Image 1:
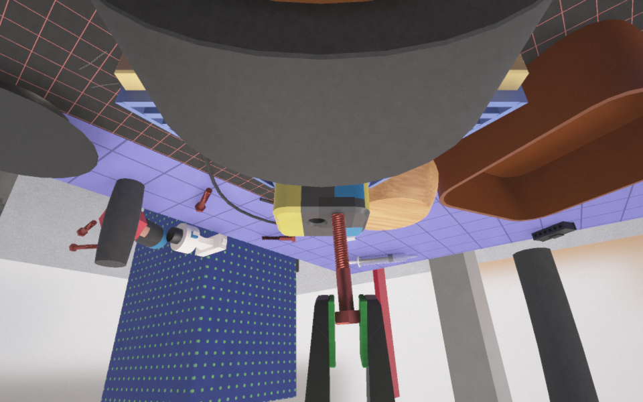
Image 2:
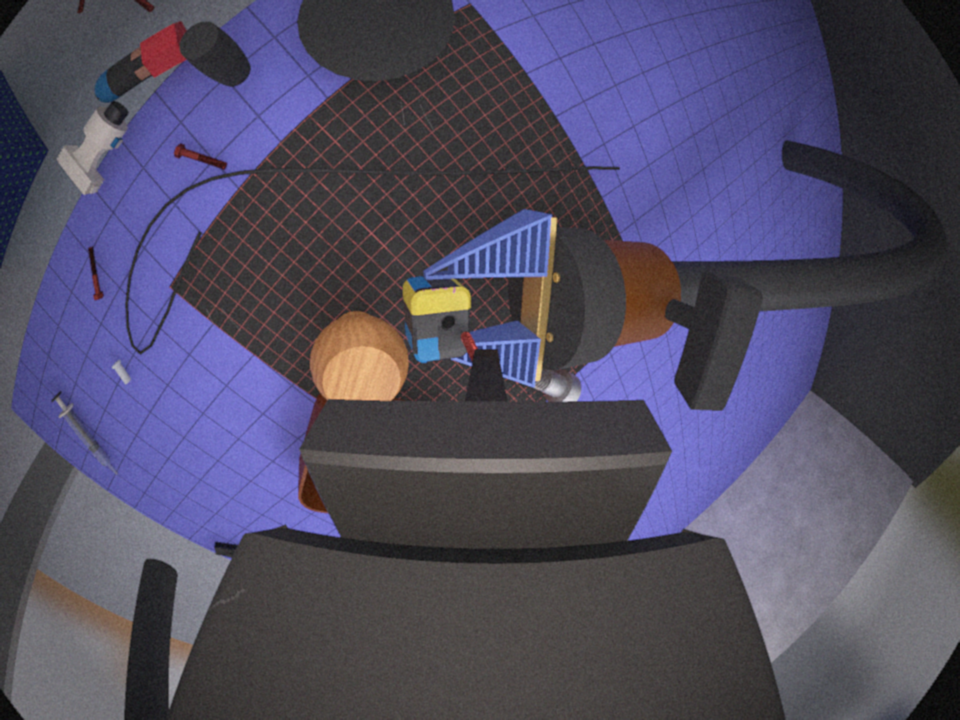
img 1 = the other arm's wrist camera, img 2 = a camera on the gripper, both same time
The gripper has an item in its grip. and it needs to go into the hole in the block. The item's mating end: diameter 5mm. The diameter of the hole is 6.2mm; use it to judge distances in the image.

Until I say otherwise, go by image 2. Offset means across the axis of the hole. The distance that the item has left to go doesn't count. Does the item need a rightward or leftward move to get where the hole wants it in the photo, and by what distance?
Leftward, 7.6 mm

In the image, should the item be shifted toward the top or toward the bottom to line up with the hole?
Toward the top

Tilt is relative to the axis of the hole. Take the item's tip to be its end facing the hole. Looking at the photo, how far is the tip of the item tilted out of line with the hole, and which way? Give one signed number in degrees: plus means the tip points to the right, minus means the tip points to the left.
5°

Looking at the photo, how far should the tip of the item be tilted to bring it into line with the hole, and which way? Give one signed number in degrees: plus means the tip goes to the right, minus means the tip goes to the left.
-5°

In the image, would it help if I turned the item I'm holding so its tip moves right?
No

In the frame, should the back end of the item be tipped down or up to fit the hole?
up

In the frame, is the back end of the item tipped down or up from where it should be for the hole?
down

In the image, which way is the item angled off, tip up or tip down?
Tip up
